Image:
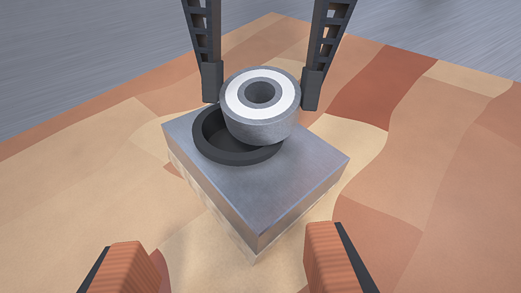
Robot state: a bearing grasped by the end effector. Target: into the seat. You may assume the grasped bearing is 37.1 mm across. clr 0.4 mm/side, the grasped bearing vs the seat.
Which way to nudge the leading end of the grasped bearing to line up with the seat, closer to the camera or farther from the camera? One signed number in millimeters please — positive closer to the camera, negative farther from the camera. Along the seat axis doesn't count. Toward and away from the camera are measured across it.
2.9

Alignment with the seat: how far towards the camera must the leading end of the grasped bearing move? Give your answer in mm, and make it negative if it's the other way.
2.9

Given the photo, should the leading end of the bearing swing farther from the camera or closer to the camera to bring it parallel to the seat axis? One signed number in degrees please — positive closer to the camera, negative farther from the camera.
13

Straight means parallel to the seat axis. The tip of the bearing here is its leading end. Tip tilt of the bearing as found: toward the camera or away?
As found, the tip is tilted 13° away from the camera.

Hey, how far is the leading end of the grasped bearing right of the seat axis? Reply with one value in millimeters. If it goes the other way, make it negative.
11.1

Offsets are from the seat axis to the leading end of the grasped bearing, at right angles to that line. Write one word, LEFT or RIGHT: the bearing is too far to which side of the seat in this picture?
RIGHT

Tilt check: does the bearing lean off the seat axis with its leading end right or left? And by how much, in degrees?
right, 6°

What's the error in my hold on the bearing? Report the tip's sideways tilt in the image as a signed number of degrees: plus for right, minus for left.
6°

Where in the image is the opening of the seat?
(239, 125)

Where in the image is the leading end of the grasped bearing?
(261, 115)

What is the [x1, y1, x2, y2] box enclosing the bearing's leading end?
[225, 89, 298, 145]

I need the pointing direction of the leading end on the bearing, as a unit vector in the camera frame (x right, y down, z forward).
[0.06, 0.53, 0.84]

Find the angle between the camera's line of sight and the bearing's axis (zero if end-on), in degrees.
40°

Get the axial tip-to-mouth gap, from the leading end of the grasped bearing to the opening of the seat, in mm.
5.2 mm

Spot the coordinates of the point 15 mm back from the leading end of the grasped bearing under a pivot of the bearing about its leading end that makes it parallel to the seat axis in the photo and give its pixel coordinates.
(263, 88)

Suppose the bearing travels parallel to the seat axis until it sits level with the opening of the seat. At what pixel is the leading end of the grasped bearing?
(260, 122)
